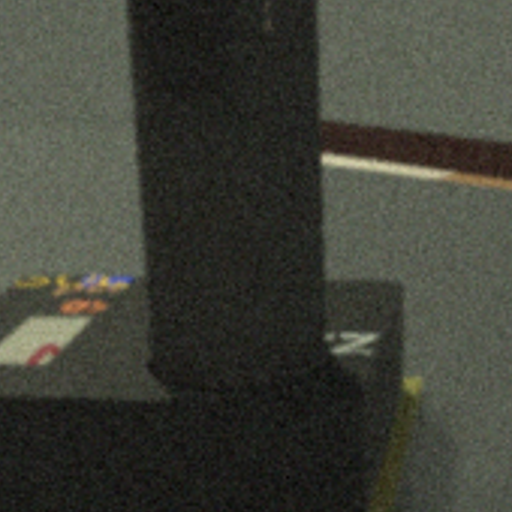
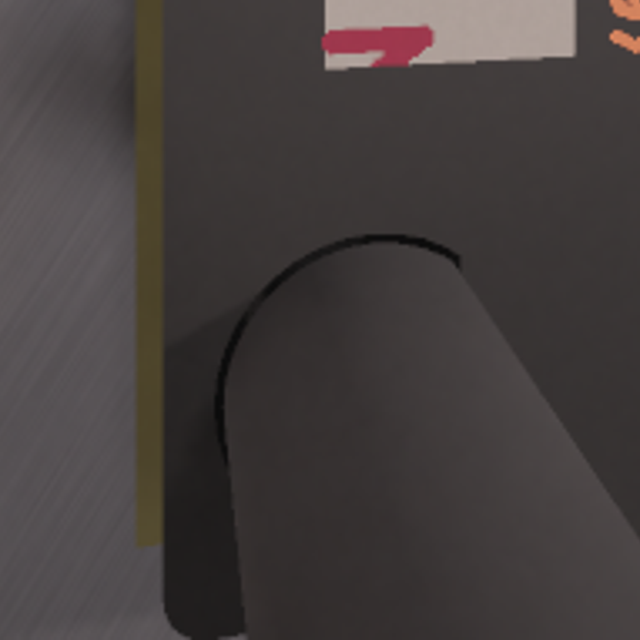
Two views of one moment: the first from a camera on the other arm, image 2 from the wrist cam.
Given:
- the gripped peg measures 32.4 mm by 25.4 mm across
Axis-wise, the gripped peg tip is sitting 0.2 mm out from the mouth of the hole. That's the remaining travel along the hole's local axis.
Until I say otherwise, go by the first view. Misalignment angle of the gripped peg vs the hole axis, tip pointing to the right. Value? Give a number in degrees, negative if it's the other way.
0

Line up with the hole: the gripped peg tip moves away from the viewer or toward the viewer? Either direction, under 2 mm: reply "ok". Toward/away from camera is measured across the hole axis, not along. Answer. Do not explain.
ok
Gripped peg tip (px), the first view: (239, 358)
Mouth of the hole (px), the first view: (239, 359)
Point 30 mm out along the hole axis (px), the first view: (231, 199)
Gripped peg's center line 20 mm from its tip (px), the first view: (234, 253)
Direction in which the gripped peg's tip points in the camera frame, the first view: [0.04, 0.95, 0.32]
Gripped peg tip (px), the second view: (372, 389)
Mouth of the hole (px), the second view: (372, 388)
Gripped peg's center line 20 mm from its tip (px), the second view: (410, 490)
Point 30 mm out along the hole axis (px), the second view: (434, 555)
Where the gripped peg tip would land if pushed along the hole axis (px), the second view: (372, 388)
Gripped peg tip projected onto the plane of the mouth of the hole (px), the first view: (239, 359)
